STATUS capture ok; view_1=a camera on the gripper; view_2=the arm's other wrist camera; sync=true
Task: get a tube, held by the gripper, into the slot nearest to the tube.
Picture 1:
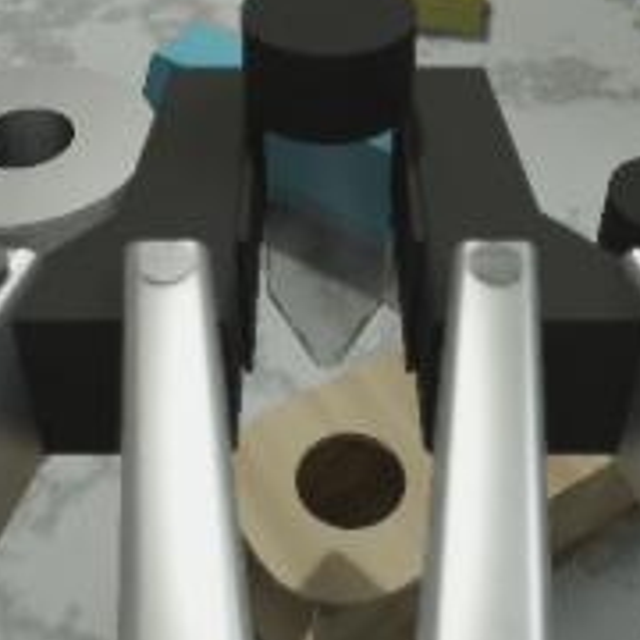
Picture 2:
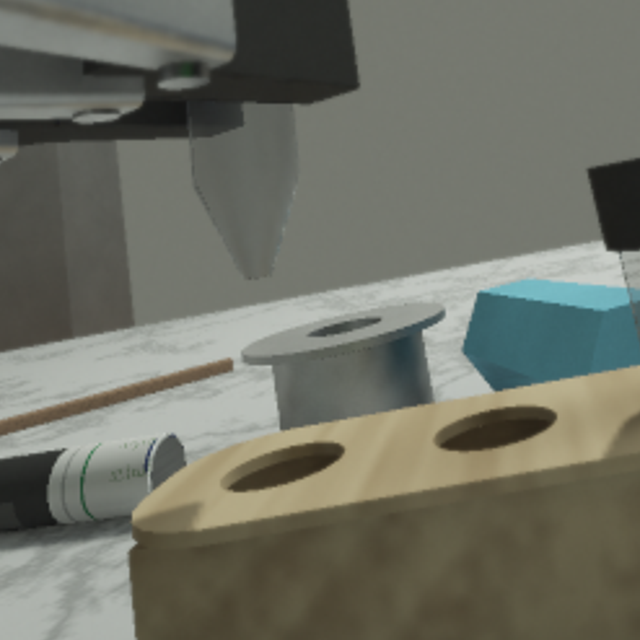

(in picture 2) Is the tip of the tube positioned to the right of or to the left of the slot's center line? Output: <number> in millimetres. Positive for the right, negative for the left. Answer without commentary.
-0.1
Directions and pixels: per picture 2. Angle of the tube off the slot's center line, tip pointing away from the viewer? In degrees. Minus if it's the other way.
-2
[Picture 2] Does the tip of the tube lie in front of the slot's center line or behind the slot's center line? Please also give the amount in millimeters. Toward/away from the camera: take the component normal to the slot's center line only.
4.2 mm behind
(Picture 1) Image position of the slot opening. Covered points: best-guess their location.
(350, 478)
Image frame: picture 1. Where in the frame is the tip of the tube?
(327, 358)
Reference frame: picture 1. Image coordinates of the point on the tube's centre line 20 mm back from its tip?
(327, 238)
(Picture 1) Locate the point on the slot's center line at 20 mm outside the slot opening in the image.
(353, 385)
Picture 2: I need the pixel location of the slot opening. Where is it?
(283, 465)
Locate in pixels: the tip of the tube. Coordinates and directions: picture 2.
(257, 277)
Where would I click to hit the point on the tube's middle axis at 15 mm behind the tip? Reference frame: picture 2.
(246, 166)
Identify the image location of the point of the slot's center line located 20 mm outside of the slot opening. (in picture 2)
(260, 297)
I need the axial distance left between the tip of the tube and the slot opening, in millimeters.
22.3
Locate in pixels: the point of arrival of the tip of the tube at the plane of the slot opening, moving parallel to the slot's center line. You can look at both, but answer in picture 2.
(281, 456)
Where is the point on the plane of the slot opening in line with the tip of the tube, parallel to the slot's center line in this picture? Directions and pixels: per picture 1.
(326, 462)
